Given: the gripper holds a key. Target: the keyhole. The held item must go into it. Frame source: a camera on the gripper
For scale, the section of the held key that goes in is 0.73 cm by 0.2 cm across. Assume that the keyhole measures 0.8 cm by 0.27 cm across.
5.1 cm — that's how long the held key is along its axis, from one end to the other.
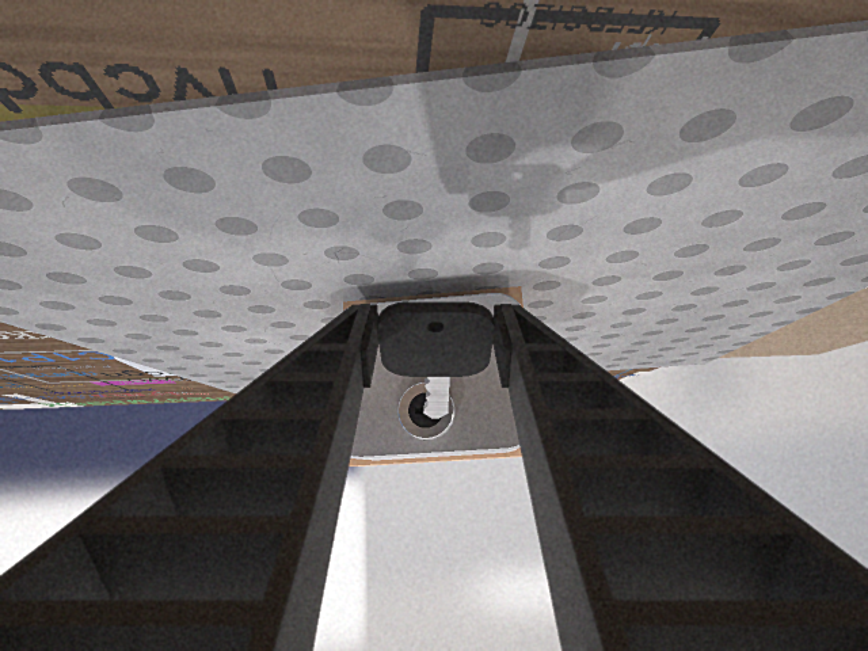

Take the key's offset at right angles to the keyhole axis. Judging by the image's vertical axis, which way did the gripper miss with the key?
Down
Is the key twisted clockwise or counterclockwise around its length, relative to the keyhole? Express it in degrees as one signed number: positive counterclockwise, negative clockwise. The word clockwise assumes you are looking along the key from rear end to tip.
-2
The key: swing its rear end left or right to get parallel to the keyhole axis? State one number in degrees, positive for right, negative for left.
-6
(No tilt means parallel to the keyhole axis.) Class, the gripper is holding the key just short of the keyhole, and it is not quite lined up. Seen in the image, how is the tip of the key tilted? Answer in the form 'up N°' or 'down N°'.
down 21°
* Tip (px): (435, 415)
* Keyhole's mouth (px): (425, 410)
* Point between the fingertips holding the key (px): (435, 322)
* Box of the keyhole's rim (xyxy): [415, 405, 436, 414]
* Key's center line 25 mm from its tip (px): (435, 370)
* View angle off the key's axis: 27°
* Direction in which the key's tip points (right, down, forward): [0.00, 0.60, 0.80]
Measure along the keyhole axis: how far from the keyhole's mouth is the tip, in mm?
Can't tell exactly from nearly end-on: probably 24 to 44 mm. A side view would settle it.
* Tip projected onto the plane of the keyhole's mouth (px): (446, 425)
